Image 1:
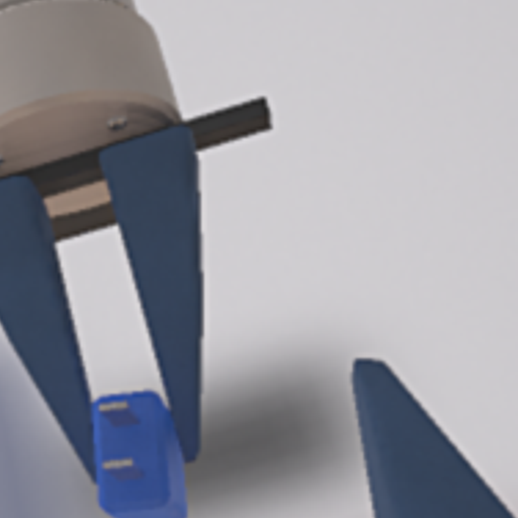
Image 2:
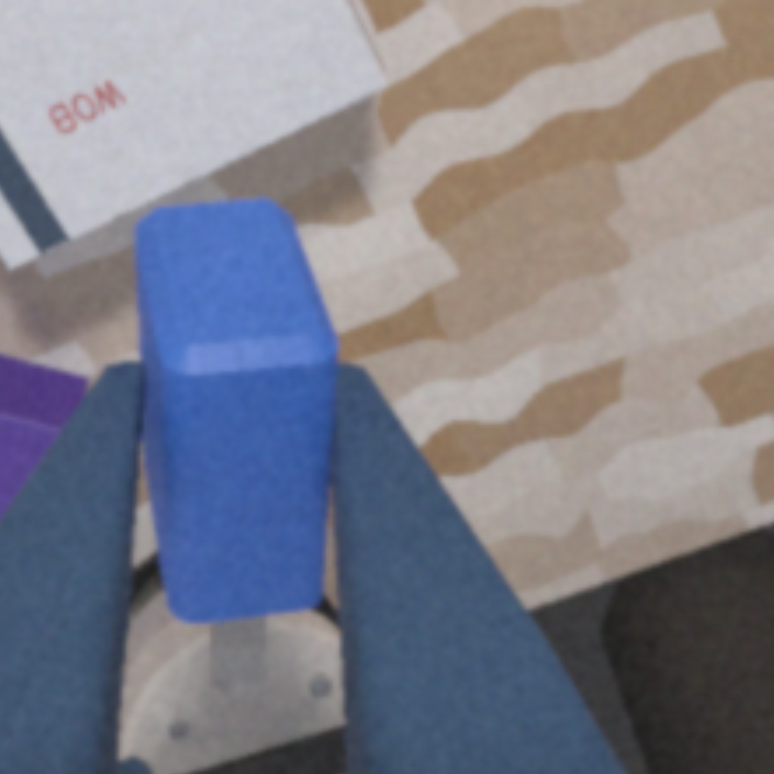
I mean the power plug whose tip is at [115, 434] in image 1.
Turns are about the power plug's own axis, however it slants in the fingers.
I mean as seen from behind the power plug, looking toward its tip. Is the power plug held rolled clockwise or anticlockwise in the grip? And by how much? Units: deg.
anticlockwise, 10 degrees
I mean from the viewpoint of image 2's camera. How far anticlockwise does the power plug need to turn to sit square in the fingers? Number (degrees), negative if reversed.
-10
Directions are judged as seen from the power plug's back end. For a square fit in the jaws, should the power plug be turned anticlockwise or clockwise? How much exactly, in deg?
clockwise, 10 degrees
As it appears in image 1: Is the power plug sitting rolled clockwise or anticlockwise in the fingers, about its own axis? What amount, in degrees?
clockwise, 10 degrees
